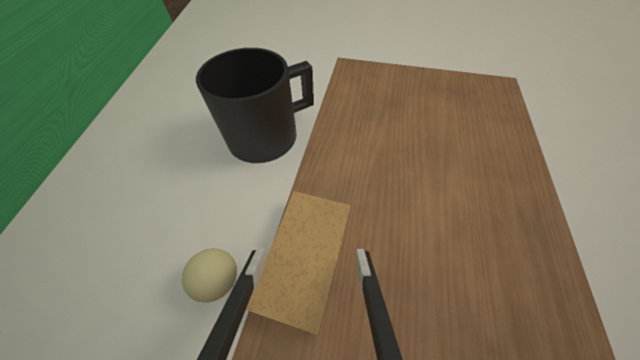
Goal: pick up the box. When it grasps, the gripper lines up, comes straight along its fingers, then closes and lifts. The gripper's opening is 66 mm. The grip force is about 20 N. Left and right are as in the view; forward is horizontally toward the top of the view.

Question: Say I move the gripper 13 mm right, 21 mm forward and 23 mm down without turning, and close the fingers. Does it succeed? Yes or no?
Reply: No

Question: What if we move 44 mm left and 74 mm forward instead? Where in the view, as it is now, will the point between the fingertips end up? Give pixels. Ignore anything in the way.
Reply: (263, 174)

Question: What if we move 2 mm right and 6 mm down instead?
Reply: (313, 259)

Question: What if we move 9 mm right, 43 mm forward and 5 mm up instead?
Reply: (321, 201)

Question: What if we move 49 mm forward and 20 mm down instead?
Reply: (312, 208)

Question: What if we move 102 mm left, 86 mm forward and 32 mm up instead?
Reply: (185, 140)

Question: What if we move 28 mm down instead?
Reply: (311, 266)
